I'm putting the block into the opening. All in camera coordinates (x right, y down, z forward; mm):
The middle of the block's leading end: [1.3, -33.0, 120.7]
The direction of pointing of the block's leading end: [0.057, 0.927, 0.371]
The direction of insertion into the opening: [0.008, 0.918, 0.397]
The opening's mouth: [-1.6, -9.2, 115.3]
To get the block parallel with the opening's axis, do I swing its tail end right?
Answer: Yes
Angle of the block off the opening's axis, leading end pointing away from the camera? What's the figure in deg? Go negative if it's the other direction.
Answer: -1.6
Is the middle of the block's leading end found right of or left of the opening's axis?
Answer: Right
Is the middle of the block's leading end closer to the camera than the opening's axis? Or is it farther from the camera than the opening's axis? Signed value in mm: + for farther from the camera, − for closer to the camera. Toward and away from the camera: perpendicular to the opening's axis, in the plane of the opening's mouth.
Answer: 14.5
